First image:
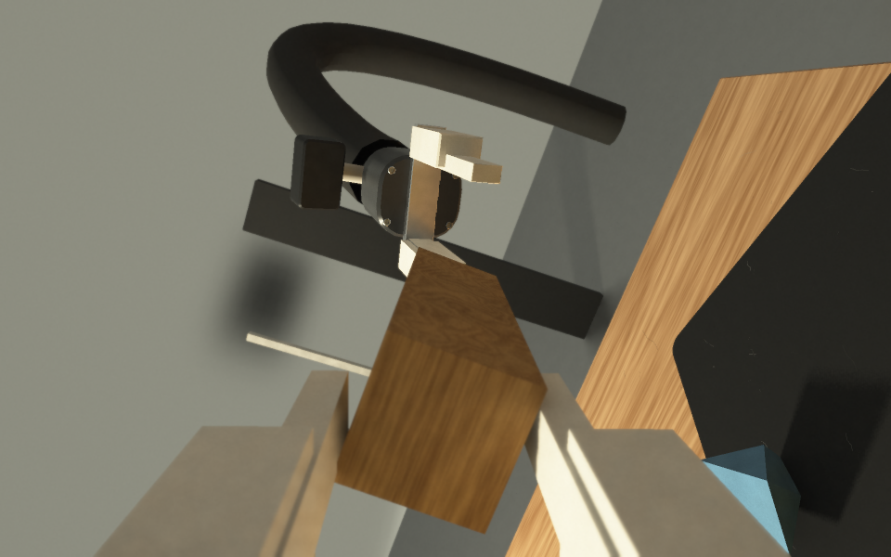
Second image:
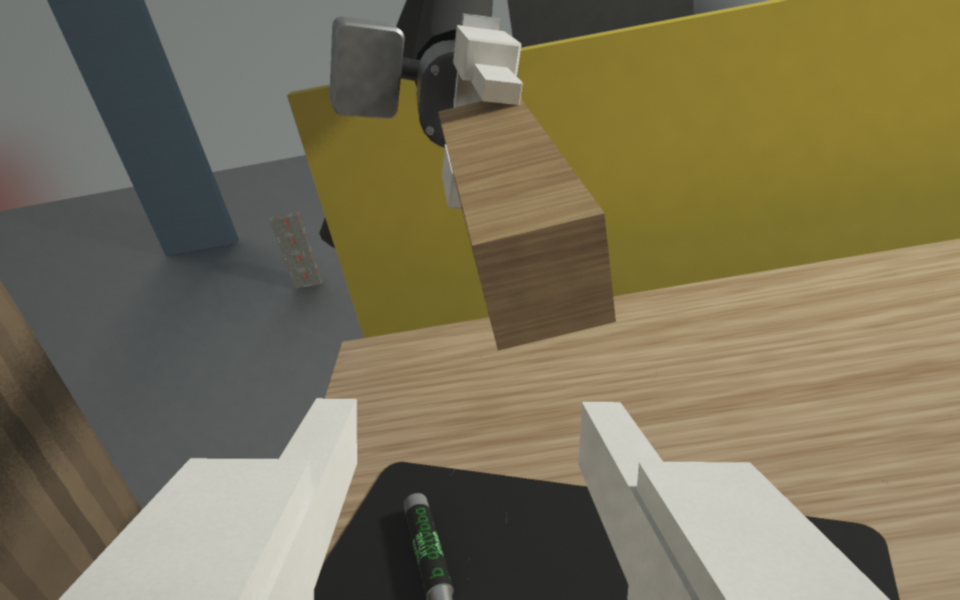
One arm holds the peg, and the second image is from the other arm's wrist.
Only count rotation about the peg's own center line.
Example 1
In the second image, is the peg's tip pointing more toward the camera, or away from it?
Toward
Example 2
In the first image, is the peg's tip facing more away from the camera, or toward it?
Away
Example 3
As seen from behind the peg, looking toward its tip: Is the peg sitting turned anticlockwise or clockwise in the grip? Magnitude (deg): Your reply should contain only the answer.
Clockwise, 19°
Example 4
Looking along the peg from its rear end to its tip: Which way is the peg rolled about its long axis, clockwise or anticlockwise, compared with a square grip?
Clockwise
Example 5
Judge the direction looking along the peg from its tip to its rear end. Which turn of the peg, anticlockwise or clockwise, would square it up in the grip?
Clockwise
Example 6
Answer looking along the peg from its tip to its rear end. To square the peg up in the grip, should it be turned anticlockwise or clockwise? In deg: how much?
Clockwise, 19°
